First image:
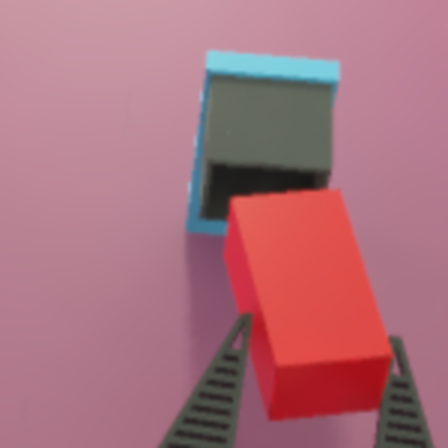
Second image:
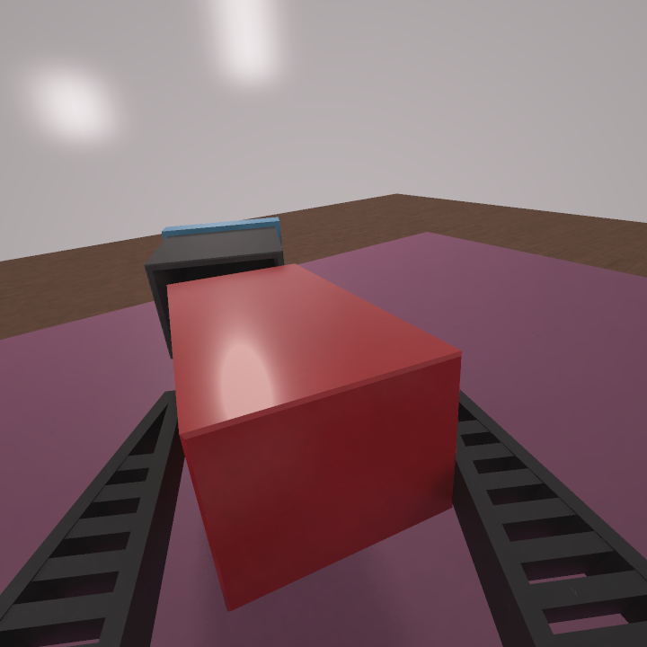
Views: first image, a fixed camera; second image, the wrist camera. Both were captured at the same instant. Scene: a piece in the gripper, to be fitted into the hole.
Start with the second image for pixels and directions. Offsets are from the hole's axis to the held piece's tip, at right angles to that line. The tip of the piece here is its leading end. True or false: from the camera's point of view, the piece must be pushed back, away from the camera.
True
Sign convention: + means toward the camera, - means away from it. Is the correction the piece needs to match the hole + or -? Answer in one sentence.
The correction is -.
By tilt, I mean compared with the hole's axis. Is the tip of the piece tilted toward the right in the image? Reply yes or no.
no
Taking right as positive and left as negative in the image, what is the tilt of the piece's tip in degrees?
-11°
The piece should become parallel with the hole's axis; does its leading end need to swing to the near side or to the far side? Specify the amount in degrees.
near side, 9 deg
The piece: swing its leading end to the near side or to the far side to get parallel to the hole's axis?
near side
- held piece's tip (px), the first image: (280, 221)
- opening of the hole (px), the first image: (264, 195)
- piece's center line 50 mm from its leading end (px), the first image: (316, 342)
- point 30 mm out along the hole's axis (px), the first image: (262, 271)
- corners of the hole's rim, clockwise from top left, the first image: (212, 163), (325, 173), (314, 226), (205, 217)
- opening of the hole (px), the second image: (224, 307)
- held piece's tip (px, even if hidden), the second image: (242, 319)
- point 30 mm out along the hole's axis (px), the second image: (217, 358)
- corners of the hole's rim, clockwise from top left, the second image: (152, 270), (277, 257), (286, 339), (175, 354)
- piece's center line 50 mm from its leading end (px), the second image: (300, 407)
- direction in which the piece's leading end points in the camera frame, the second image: [-0.39, -0.31, 0.87]
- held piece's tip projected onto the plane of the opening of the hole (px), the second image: (242, 305)
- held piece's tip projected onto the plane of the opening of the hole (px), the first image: (281, 197)
